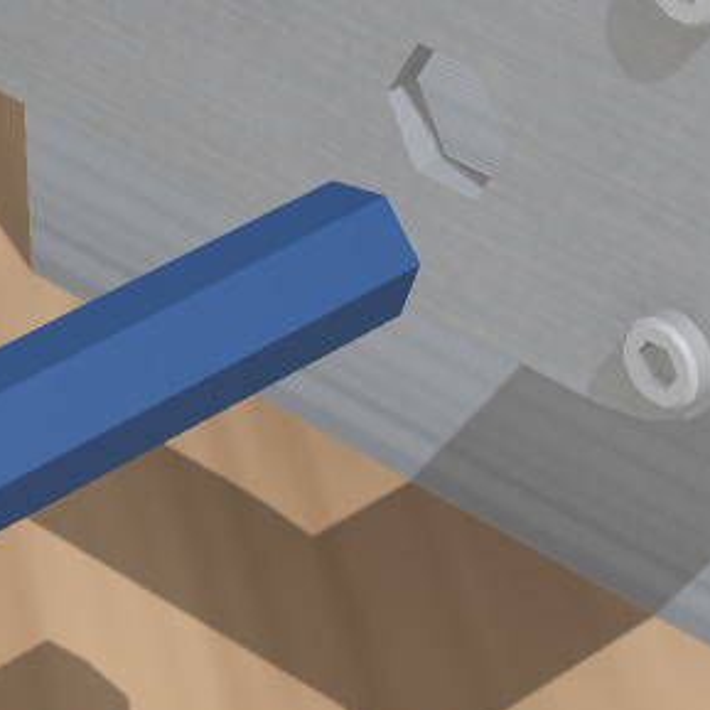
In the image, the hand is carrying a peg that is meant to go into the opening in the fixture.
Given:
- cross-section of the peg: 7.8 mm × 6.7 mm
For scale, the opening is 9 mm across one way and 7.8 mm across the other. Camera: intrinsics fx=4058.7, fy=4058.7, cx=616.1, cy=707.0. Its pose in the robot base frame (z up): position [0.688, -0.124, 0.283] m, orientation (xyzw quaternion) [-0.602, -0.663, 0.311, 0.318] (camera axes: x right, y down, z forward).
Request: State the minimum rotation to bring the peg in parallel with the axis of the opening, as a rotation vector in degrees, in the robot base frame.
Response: [0, 0, 0]
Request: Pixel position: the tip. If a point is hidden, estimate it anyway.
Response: (366,247)
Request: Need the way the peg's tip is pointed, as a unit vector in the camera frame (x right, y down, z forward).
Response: [0.66, -0.43, 0.62]
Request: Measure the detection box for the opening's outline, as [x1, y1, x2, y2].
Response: [390, 46, 504, 195]
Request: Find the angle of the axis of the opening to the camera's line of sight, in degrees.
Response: 50
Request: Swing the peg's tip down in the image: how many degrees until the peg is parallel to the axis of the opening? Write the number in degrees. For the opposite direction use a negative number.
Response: 0
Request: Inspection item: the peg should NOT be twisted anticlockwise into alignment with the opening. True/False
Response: True
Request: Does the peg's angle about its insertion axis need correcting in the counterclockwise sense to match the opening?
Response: No.
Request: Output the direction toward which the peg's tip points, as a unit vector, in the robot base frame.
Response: [-0.80, 0.60, 0.00]
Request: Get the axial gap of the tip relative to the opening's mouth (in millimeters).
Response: 12.2
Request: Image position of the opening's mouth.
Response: (446,121)
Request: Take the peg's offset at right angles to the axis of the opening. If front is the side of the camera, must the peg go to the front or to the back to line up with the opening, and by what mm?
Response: To the back, 4.2 mm.
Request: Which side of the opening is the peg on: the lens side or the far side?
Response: the lens side
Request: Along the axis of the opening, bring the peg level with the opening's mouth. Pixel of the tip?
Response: (526,165)
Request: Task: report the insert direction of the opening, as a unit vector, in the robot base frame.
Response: [-0.80, 0.60, 0.00]
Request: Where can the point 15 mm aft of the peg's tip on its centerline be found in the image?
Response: (155,357)
